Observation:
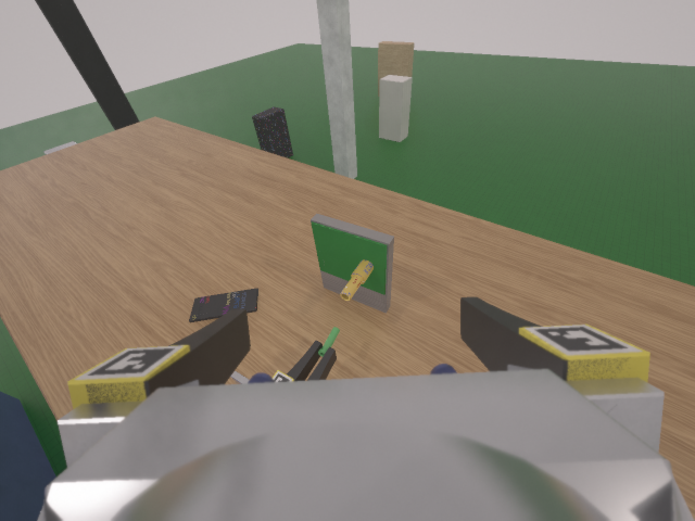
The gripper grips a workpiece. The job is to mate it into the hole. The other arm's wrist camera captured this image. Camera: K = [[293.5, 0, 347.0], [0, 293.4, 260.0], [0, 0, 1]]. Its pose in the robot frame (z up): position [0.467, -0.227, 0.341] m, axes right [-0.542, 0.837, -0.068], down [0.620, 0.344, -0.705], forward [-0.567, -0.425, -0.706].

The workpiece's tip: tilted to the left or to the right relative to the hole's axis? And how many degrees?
left, 5°
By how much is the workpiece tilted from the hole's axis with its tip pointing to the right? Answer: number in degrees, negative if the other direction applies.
-5
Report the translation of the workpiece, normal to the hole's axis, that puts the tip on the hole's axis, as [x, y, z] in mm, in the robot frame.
[0.0, 0.4, 27.5]
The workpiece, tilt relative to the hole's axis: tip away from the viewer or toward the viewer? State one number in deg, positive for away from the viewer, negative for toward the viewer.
6
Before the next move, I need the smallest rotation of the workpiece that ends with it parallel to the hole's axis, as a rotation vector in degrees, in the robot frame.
[0, 4, -7]
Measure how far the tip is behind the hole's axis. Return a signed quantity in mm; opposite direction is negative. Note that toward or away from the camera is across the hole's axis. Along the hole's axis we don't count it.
25.4
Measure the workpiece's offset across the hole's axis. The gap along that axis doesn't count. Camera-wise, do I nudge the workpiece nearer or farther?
nearer
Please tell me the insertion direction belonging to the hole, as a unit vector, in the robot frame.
[-1.00, -0.06, 0.00]
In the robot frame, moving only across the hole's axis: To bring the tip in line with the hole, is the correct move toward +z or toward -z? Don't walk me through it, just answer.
+z
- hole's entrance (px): (345, 297)
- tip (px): (336, 329)
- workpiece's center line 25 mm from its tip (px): (324, 350)
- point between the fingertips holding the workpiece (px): (326, 348)
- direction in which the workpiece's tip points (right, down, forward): [0.39, -0.62, 0.68]
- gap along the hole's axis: 20.3 mm
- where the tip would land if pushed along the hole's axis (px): (346, 313)
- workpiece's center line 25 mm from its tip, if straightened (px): (322, 350)
